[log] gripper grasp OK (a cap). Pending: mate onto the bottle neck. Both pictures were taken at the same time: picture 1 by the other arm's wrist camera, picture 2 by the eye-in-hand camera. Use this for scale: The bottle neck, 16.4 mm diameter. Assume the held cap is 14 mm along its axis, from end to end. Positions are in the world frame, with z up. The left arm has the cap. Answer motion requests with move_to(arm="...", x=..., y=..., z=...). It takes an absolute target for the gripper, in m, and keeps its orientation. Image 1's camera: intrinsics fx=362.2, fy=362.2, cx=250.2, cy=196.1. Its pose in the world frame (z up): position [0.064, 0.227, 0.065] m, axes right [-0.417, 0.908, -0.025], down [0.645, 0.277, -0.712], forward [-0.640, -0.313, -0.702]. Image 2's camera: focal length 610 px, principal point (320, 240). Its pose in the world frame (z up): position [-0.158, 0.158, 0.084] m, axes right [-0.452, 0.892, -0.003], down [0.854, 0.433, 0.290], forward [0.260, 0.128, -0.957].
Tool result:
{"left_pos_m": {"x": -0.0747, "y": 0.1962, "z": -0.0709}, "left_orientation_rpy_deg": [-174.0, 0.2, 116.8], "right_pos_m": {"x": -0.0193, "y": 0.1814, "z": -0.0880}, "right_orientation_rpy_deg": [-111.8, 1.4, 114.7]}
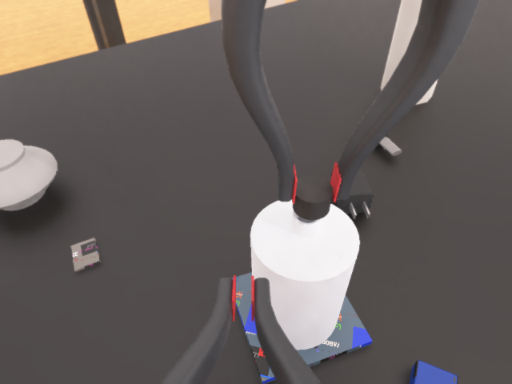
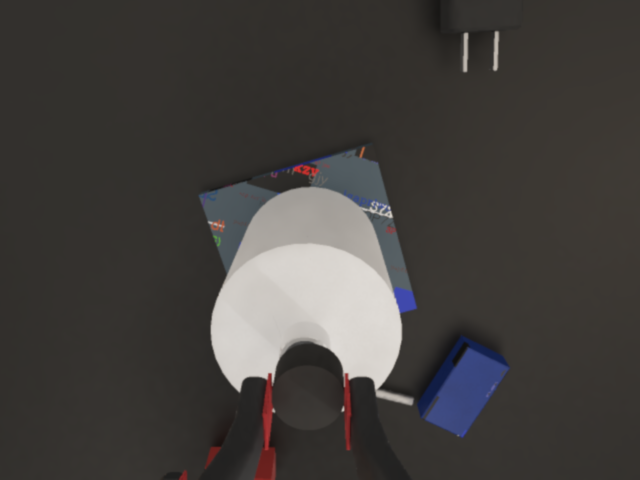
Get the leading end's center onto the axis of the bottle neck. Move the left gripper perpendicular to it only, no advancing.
move_to(arm="left", x=-0.0748, y=0.1944, z=-0.0709)
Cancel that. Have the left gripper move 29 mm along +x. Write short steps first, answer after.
Now at {"x": -0.0747, "y": 0.1962, "z": -0.0709}
Move by {"x": 0.0290, "y": 0.0000, "z": 0.0000}
x: -0.0747 + 0.0290 = -0.0457
y: 0.1962 + 0.0000 = 0.1962
z: -0.0709 + 0.0000 = -0.0709
=> move_to(arm="left", x=-0.0457, y=0.1962, z=-0.0709)
